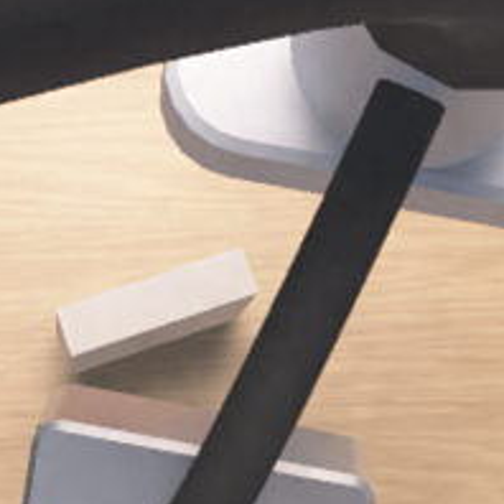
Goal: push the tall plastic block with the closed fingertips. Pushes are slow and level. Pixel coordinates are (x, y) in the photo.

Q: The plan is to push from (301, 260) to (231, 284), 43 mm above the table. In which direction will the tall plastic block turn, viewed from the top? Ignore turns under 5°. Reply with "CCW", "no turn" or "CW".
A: no turn
